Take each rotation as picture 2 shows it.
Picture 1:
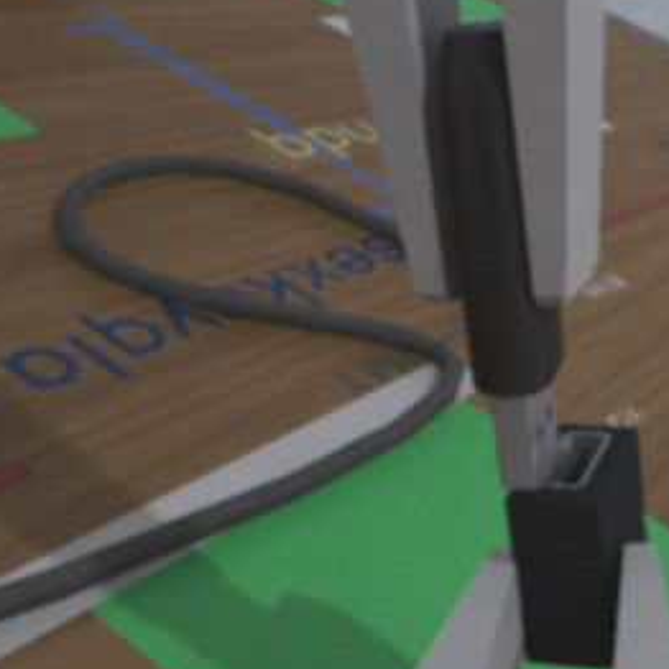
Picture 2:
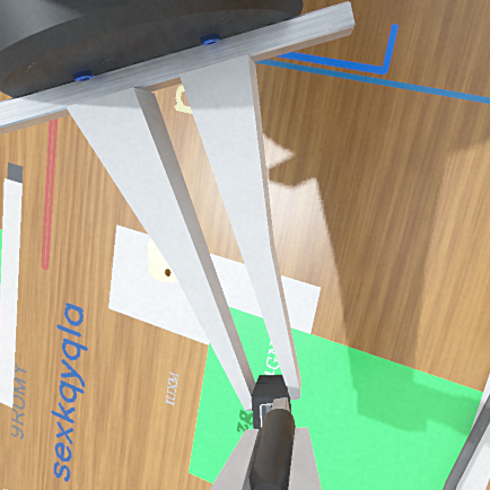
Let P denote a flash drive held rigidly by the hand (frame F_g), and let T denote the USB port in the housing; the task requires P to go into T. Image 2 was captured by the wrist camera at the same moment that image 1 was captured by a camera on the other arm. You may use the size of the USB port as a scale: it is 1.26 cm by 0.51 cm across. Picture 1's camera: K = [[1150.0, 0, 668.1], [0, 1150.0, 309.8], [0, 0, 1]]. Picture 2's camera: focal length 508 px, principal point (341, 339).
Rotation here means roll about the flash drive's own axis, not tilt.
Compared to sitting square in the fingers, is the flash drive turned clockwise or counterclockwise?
counterclockwise
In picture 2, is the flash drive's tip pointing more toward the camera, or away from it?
away
